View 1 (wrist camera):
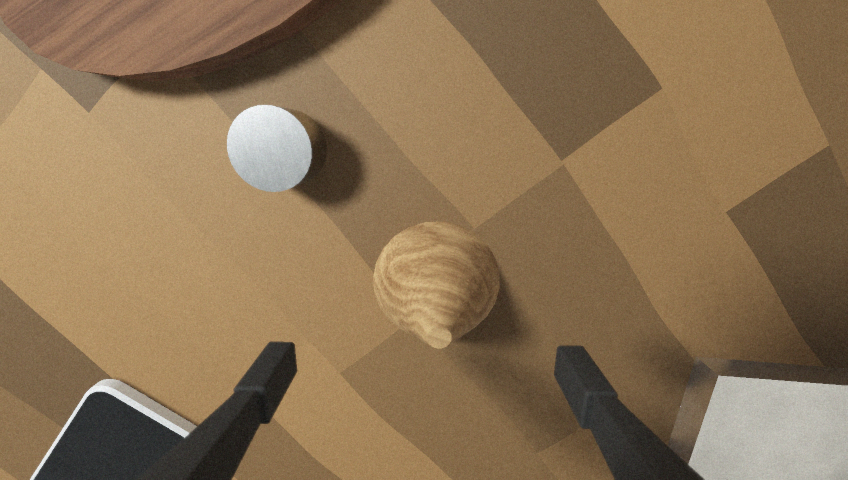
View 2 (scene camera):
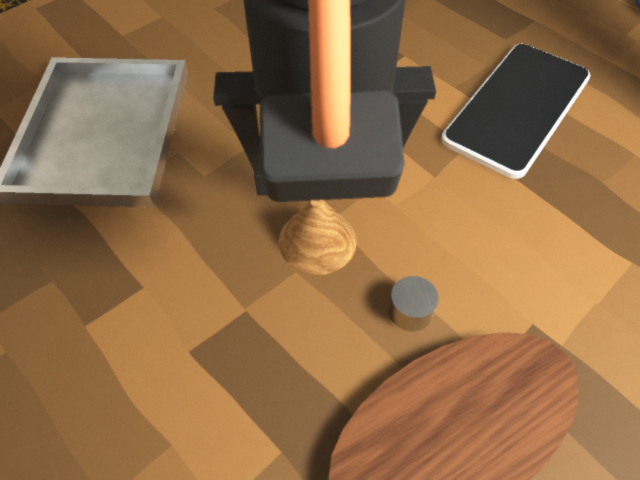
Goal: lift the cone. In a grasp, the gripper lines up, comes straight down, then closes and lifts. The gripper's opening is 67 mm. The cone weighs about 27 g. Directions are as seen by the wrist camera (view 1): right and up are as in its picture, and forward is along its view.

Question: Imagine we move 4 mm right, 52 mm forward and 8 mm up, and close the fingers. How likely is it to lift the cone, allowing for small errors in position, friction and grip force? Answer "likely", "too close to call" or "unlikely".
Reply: too close to call

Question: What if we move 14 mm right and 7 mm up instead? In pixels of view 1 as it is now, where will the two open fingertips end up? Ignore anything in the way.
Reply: (349, 329) and (608, 332)

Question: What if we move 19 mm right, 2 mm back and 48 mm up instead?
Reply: (367, 171) and (631, 173)

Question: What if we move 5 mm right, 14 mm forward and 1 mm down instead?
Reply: (330, 345) and (556, 348)

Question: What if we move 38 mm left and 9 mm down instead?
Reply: (149, 392) and (406, 396)

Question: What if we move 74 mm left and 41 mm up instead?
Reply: (11, 200) and (267, 202)

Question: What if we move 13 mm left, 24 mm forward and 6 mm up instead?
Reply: (280, 316) and (488, 319)

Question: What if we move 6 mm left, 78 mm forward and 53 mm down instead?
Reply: (340, 419) and (484, 422)

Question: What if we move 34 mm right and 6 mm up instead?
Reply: (426, 334) and (684, 338)
